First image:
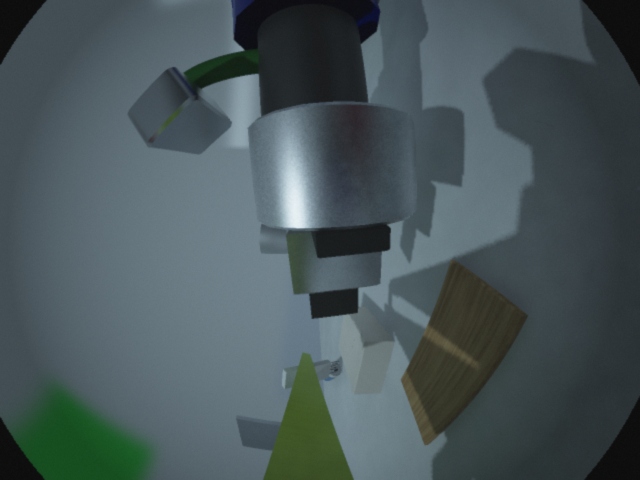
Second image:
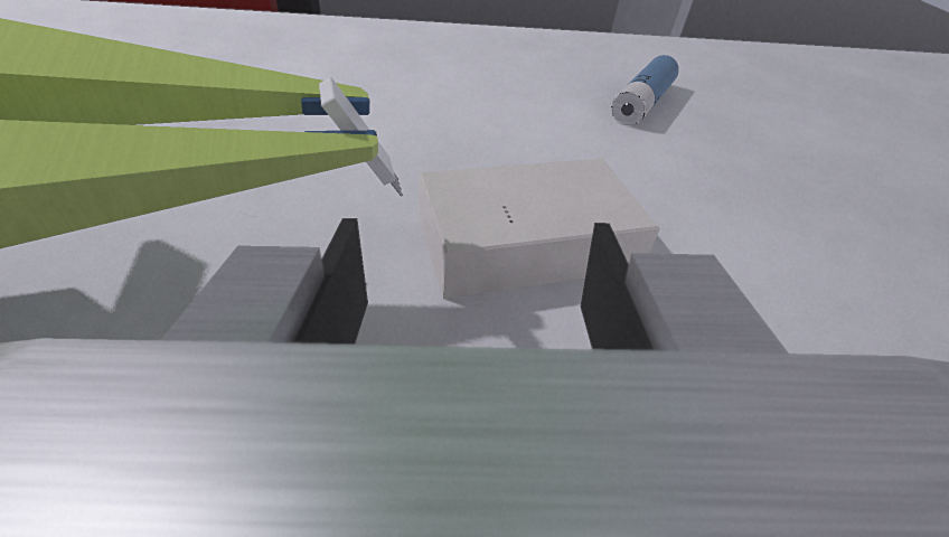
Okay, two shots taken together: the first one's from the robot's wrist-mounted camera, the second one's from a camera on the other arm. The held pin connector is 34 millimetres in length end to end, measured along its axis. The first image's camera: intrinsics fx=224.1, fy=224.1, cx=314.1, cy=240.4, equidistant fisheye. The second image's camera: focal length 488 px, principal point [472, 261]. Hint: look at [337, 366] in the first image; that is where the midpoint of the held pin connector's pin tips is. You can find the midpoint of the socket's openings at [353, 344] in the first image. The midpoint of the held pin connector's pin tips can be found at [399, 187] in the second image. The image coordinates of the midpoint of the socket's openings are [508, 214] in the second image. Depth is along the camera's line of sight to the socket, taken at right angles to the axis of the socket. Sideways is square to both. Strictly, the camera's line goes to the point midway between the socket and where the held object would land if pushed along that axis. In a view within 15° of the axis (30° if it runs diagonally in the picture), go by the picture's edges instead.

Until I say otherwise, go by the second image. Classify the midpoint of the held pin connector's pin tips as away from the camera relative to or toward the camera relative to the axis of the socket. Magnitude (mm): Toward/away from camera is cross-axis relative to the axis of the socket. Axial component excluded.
toward, 14 mm
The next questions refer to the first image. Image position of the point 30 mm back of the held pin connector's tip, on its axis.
[290, 377]
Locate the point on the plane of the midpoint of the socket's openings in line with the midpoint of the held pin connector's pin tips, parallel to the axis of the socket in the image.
[366, 366]
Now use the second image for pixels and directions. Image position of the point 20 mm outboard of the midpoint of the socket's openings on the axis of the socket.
[516, 162]
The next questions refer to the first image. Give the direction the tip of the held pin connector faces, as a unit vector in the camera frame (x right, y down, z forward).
[0.84, 0.09, 0.53]
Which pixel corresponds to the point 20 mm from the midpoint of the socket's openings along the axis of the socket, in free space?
[326, 343]
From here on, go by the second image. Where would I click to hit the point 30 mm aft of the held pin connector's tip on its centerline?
[336, 103]
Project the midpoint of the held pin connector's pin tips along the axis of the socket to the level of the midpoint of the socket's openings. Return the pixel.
[400, 232]
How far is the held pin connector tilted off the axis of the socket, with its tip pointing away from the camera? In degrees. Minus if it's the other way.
+10
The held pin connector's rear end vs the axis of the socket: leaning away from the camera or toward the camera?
toward
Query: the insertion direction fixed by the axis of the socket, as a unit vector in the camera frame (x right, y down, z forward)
[-0.08, 0.72, 0.69]
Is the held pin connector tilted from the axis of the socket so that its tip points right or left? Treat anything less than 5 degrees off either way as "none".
right
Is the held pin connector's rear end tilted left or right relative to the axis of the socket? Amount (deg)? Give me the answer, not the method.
left, 28 degrees
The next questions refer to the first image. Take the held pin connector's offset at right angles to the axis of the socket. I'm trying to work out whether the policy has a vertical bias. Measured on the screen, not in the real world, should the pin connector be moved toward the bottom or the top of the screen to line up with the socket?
Top
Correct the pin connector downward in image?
No
